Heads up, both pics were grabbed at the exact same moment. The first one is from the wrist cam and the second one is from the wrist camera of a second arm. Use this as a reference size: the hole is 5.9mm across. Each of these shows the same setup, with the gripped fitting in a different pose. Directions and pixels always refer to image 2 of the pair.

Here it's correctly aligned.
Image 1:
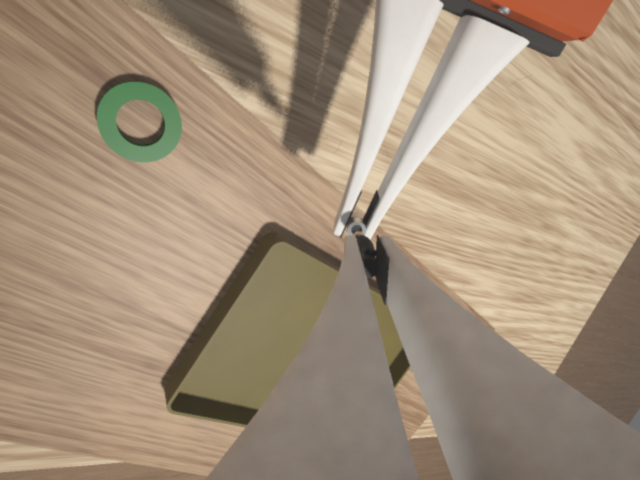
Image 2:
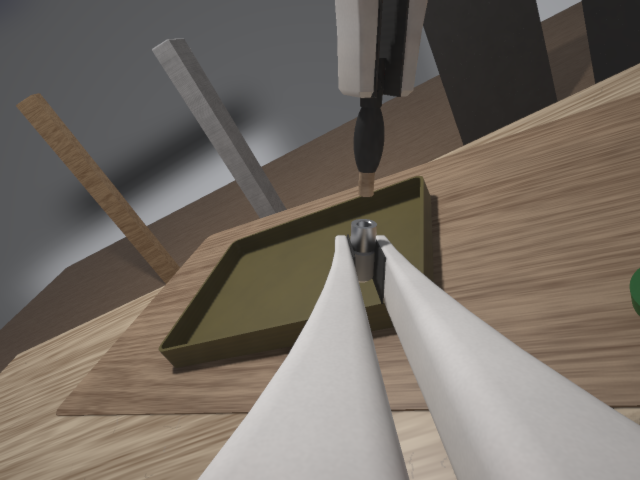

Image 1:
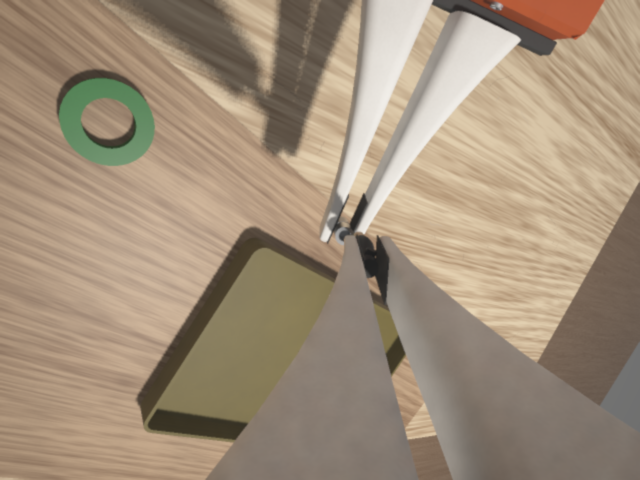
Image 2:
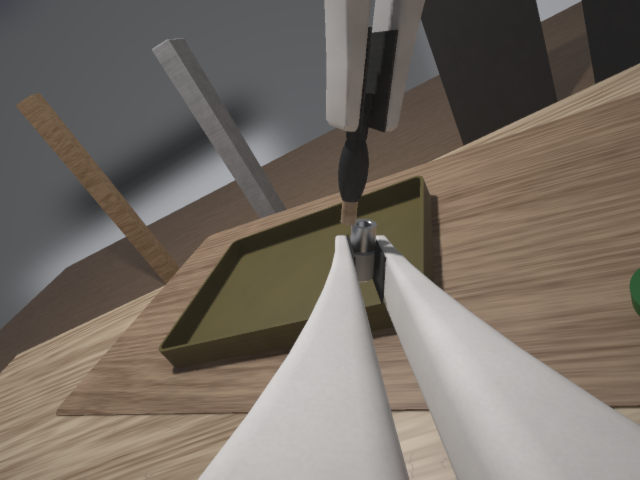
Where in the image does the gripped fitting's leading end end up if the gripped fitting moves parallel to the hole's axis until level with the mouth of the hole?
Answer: (347, 226)

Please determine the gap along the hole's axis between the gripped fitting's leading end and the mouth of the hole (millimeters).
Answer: 1.5 mm

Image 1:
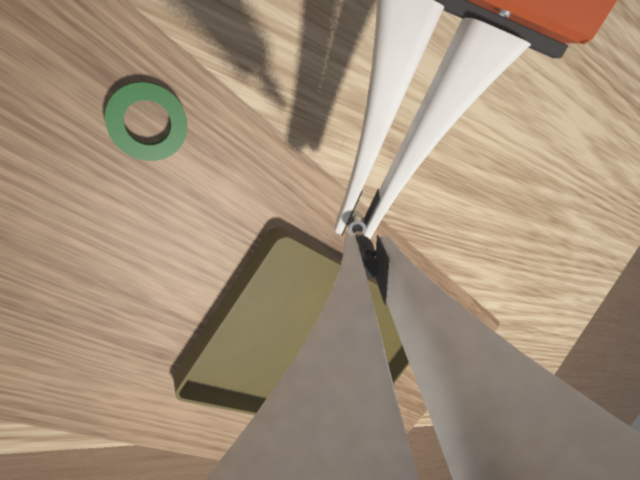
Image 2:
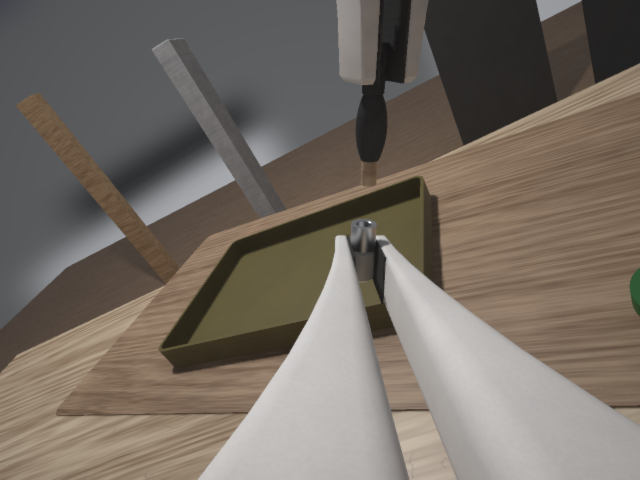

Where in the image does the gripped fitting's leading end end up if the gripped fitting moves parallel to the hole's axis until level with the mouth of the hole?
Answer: (365, 224)

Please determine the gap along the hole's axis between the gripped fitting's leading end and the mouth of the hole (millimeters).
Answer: 16.0 mm
